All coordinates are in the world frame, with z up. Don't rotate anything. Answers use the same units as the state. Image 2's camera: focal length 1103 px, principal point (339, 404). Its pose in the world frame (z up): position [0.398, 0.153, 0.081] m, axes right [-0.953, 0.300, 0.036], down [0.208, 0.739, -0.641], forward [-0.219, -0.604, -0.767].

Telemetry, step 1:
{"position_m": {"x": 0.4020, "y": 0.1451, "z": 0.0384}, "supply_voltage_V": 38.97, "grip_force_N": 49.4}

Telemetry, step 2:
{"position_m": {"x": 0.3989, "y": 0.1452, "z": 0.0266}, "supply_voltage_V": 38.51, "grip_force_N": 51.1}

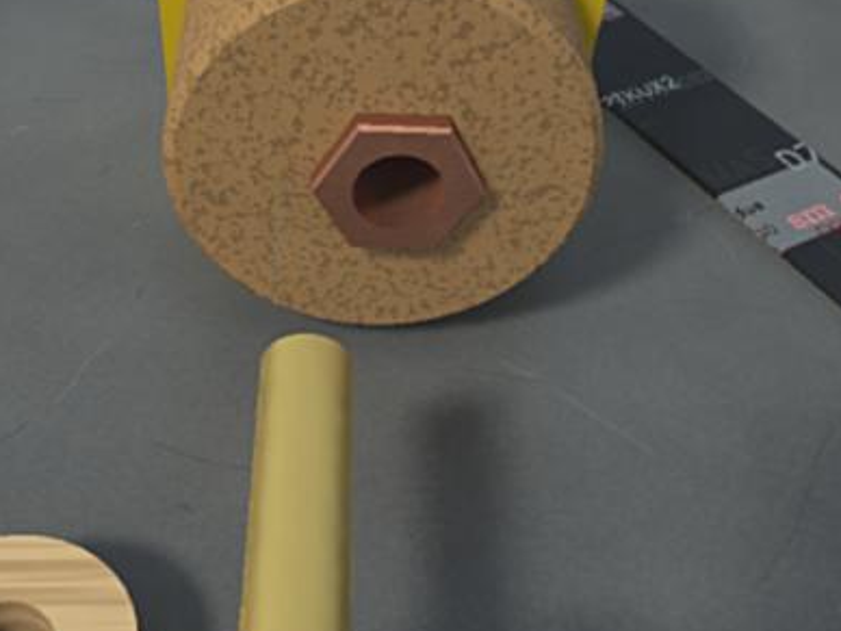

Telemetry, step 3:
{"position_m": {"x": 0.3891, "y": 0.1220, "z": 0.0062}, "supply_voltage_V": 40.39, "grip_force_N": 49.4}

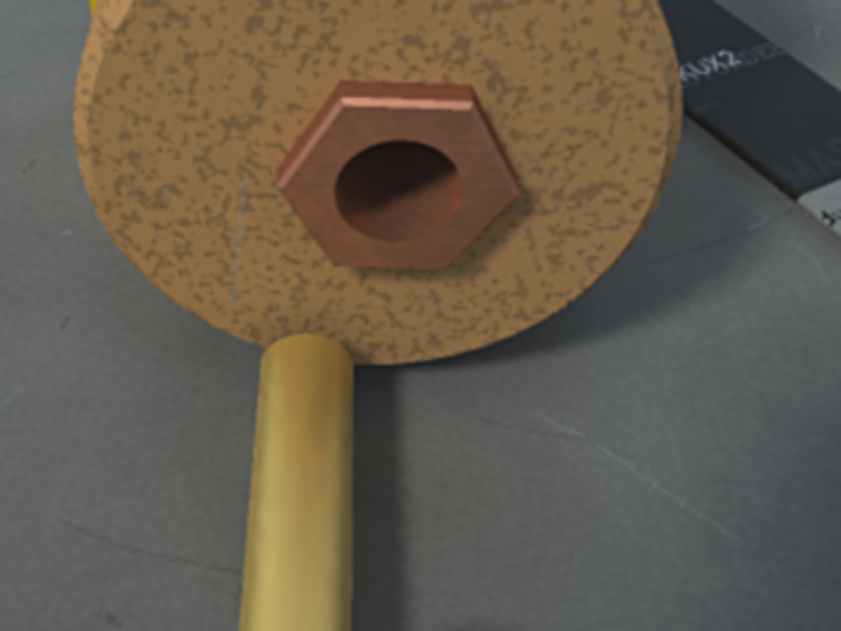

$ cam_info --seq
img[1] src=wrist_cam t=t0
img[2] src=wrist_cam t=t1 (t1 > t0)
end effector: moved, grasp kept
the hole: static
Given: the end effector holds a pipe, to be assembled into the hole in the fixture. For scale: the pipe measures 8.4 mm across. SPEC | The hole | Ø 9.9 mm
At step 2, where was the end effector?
{"x": 0.3989, "y": 0.1452, "z": 0.0266}
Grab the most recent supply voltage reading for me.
40.39 V
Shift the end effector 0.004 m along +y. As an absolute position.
{"x": 0.3891, "y": 0.1260, "z": 0.0062}
